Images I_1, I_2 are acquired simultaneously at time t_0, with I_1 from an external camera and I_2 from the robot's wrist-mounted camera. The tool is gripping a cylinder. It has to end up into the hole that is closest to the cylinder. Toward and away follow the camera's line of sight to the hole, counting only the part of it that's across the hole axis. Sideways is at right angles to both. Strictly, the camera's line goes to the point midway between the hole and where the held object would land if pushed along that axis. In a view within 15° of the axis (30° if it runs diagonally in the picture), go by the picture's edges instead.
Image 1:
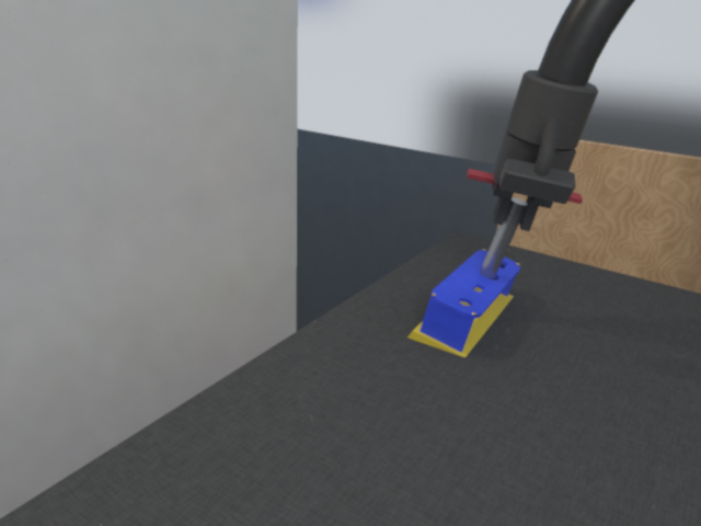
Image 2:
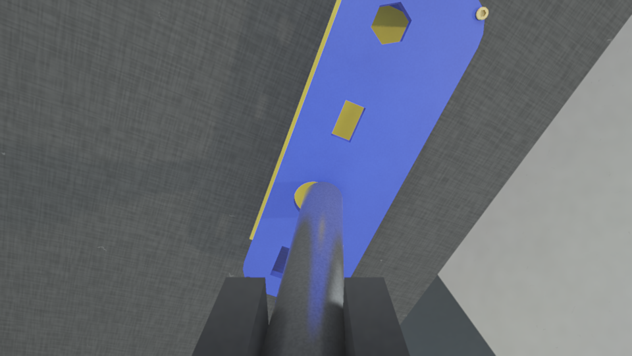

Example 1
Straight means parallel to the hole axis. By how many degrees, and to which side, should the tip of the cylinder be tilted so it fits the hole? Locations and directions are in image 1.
3° to the right
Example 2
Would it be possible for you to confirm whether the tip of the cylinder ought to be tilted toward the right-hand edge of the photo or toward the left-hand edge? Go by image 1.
It ought to be tilted toward the right-hand edge.
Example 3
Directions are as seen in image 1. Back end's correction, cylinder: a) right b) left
b
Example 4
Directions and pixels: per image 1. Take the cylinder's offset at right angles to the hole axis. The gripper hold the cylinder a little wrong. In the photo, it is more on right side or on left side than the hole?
Left side
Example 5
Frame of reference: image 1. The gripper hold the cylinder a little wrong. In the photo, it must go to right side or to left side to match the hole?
Right side
